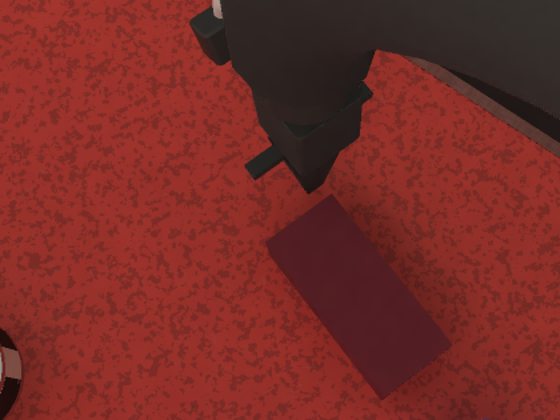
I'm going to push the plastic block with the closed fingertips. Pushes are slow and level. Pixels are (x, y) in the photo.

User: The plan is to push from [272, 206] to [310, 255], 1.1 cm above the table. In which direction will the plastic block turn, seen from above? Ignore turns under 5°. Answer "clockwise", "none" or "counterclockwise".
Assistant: none
